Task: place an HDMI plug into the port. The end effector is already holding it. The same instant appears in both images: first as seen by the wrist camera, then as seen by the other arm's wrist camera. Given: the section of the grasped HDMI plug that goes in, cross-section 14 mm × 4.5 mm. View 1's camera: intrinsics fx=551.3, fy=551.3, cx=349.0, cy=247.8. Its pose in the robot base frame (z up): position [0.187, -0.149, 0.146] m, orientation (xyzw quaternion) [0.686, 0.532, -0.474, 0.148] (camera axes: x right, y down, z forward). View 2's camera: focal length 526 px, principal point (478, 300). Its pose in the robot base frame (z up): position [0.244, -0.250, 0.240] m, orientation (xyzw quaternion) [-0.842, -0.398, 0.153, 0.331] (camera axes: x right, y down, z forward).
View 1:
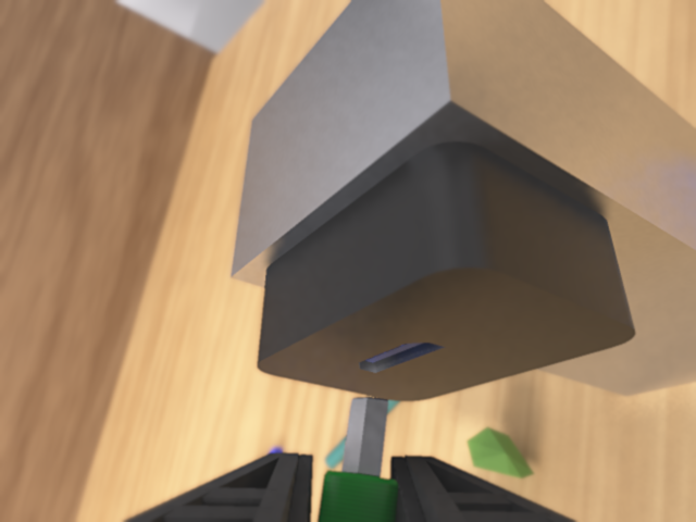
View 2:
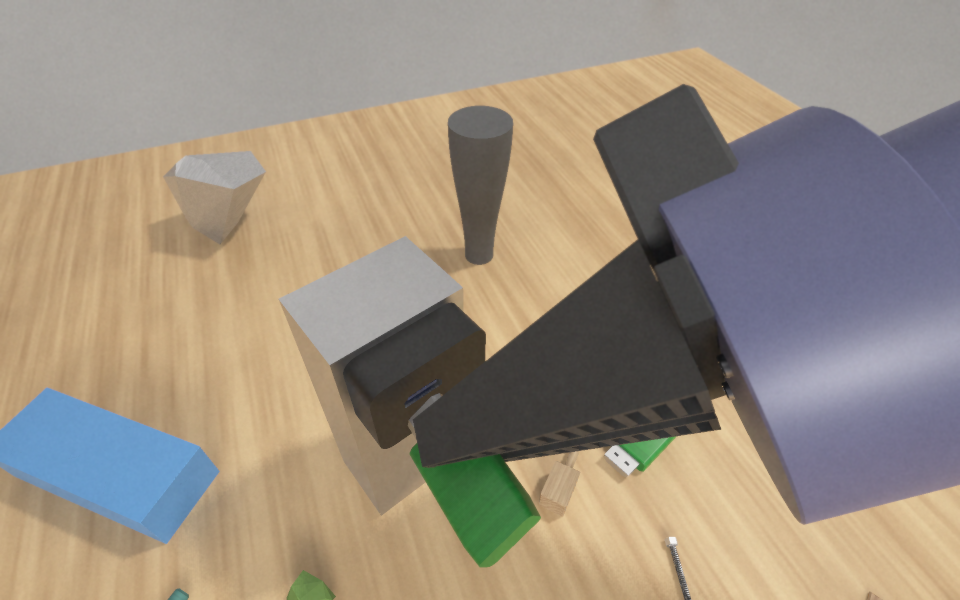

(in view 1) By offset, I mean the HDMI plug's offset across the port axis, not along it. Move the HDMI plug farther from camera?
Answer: No
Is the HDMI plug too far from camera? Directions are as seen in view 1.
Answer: Yes
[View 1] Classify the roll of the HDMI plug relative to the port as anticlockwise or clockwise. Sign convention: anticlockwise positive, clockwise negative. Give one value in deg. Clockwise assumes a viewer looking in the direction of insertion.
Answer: +34
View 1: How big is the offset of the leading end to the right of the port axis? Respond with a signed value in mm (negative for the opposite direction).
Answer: -3.7
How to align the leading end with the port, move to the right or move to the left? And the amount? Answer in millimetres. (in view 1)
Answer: 3.7 mm right
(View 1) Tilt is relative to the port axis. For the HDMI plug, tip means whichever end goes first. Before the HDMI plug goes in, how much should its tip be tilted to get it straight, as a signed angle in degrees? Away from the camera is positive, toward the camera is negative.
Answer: +4°
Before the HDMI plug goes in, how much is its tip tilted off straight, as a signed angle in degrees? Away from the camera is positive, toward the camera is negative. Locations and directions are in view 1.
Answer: -4°
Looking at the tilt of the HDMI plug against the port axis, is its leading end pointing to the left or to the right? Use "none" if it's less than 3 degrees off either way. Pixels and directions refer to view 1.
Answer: right
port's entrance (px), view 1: (394, 357)
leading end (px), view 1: (367, 406)
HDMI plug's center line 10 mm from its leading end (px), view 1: (357, 486)
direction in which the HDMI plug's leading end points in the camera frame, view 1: [0.14, -0.90, 0.42]
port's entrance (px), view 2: (423, 391)
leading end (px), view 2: (423, 409)
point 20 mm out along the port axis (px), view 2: (463, 436)
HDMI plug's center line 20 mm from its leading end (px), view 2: (457, 460)
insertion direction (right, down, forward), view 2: [-0.64, -0.57, 0.52]
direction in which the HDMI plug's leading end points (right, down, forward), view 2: [-0.53, -0.59, 0.61]
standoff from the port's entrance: 6.0 mm
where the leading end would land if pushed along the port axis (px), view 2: (412, 396)
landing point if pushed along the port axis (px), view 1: (367, 362)
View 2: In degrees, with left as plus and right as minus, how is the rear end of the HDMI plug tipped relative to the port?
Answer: +6°
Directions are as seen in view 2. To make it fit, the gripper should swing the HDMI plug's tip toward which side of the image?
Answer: Left
